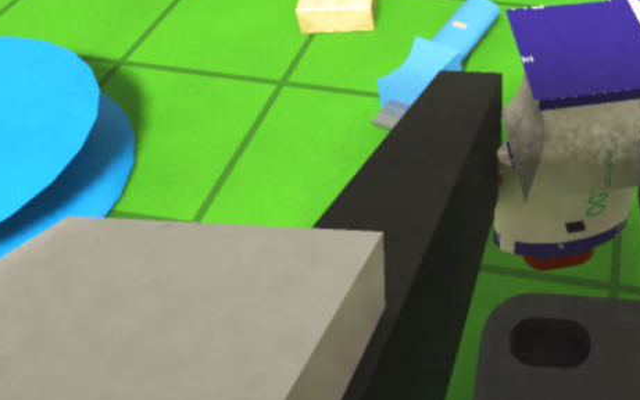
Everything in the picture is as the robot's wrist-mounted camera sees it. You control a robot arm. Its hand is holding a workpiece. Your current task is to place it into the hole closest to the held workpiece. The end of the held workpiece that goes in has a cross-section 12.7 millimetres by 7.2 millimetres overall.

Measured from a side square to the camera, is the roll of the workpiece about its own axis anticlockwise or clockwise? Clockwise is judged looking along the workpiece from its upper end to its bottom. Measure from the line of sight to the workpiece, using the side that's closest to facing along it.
Anticlockwise
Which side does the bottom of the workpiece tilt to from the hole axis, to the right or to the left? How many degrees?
2° left
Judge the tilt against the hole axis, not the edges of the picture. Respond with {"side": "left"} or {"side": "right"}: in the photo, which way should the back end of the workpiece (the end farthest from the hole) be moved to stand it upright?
{"side": "left"}
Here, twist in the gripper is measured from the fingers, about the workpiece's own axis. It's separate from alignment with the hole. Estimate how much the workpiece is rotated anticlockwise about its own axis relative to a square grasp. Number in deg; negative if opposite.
+17
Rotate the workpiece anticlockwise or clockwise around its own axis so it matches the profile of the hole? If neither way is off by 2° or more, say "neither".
Clockwise
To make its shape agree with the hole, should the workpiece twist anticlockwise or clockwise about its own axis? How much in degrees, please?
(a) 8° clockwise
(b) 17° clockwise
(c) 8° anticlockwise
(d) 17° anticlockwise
b
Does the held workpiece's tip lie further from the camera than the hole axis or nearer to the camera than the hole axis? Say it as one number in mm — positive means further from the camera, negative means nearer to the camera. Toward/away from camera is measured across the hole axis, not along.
+8.6
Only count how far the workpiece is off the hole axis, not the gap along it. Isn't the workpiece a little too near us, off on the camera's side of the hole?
No
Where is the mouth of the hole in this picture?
(550, 342)
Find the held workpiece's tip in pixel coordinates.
(557, 250)
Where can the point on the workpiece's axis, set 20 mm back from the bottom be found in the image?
(569, 176)
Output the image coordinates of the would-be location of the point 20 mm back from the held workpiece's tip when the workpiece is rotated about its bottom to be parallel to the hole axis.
(564, 175)
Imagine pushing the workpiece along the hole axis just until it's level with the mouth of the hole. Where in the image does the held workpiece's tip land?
(553, 297)
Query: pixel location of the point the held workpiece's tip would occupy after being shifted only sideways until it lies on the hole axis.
(554, 296)
